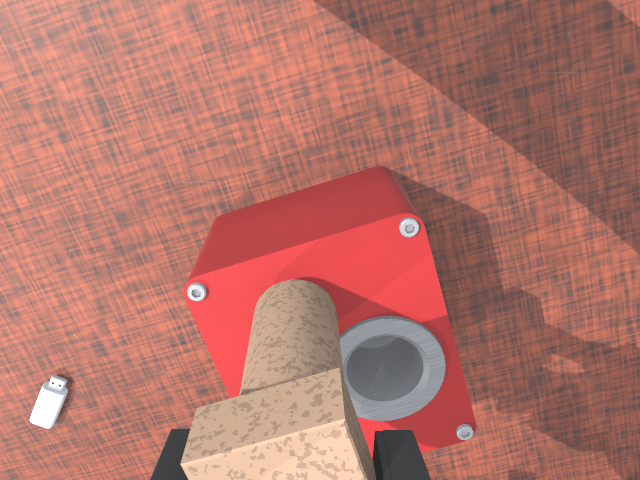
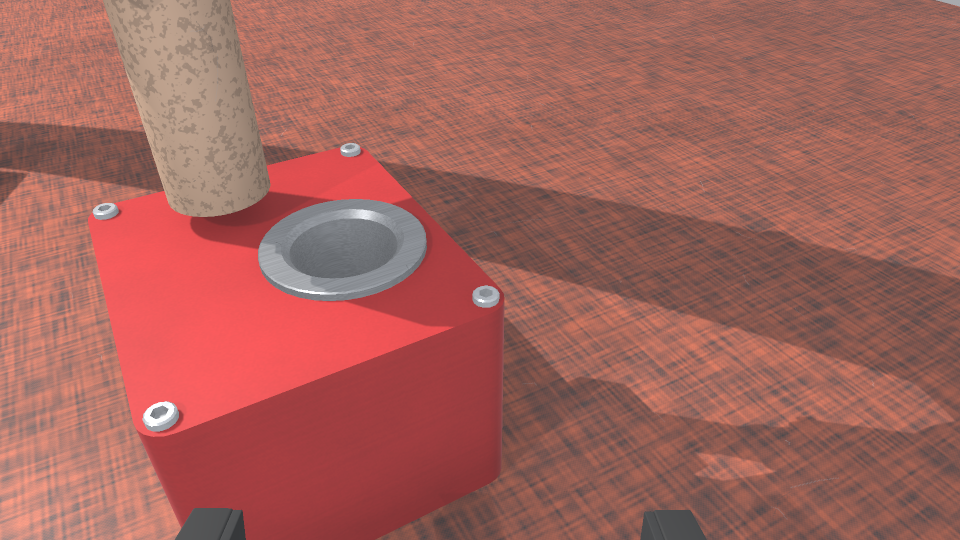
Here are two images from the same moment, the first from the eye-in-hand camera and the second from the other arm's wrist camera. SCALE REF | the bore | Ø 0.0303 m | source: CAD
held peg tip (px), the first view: (295, 317)
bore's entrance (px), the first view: (385, 372)
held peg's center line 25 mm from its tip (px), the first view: (294, 355)
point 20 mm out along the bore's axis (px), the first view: (393, 405)
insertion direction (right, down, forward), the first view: [-0.03, -0.36, 0.93]
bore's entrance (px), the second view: (343, 241)
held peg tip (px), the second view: (220, 191)
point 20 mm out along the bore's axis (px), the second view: (333, 179)
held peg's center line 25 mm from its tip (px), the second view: (198, 112)
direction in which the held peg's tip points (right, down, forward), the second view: [0.02, 0.81, 0.59]
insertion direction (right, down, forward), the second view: [0.01, 0.80, 0.60]
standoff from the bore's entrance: 0.005 m
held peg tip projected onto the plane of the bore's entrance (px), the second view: (223, 205)
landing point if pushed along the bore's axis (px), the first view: (295, 310)
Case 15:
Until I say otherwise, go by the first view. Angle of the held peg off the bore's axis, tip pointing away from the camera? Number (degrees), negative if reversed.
1
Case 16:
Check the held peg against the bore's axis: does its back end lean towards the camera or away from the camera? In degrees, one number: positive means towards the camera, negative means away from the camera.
1
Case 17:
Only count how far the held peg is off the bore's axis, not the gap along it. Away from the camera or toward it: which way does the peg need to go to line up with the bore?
away
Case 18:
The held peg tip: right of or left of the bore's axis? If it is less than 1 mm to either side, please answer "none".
left
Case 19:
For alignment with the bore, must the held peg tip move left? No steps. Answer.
no
